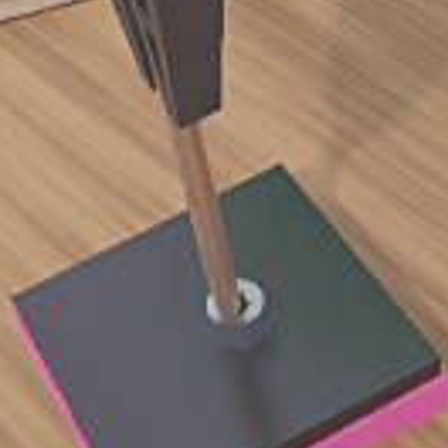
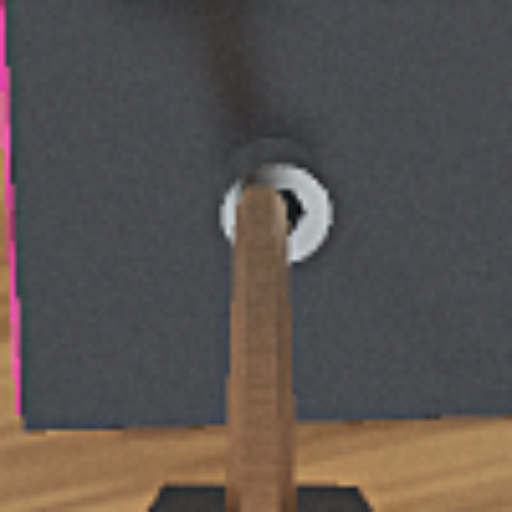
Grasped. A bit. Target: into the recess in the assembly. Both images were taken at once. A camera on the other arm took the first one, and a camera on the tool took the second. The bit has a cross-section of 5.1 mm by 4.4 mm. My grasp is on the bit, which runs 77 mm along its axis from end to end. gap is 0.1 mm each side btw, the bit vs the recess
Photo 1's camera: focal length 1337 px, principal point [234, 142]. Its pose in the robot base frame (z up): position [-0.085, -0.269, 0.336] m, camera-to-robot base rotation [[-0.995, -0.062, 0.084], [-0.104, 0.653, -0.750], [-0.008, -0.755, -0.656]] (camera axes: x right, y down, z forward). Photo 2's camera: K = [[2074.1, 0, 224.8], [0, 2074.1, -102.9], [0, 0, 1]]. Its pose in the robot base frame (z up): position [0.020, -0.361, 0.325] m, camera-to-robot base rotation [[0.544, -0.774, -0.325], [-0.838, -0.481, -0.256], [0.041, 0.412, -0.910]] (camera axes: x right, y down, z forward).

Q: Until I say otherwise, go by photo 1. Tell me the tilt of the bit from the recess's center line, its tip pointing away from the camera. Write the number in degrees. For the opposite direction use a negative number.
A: 3

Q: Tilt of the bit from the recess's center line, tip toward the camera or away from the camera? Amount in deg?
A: away, 3°

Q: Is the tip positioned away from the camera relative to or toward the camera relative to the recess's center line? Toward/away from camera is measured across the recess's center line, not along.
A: toward

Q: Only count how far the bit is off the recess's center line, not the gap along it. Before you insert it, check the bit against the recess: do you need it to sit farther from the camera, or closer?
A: Farther
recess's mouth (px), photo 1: [234, 302]
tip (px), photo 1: [228, 306]
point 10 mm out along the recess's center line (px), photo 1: [226, 267]
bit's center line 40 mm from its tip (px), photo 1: [192, 163]
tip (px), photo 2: [261, 206]
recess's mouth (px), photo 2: [276, 215]
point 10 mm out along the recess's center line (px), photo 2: [283, 259]
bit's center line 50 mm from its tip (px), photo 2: [260, 475]
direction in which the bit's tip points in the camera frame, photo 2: [0.02, -0.25, 0.97]
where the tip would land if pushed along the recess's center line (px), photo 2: [260, 198]
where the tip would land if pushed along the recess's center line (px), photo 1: [230, 313]

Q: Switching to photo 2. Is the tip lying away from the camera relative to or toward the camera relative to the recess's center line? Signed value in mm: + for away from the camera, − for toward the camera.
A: -2.0
